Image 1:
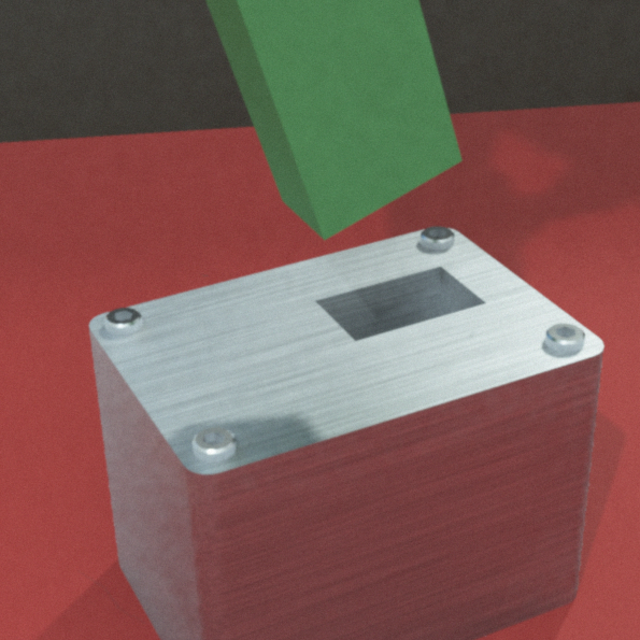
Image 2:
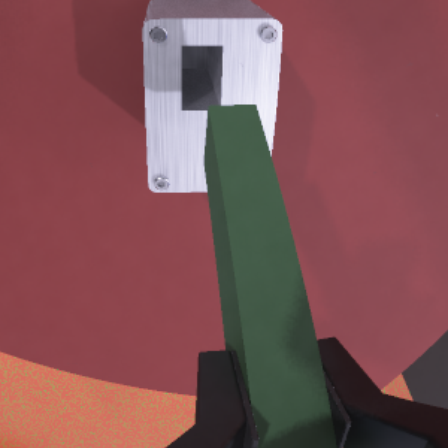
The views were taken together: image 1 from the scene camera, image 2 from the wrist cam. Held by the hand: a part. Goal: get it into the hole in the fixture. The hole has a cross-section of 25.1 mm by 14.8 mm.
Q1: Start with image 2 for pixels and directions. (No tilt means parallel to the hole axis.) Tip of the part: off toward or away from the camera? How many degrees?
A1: Toward, 18°

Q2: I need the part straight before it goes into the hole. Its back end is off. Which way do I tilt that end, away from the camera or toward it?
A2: Toward the camera.

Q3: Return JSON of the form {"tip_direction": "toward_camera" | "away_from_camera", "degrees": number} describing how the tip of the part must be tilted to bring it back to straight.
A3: {"tip_direction": "away_from_camera", "degrees": 18}

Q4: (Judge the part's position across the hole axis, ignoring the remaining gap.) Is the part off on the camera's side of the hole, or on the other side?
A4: the other side

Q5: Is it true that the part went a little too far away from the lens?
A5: Yes

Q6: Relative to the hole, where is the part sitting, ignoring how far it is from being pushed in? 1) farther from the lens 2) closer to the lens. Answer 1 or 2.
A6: 1

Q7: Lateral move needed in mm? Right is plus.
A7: -3.2 mm

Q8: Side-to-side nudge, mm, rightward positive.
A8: -3.2 mm

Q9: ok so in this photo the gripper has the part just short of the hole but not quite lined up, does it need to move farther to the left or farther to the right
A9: farther to the left
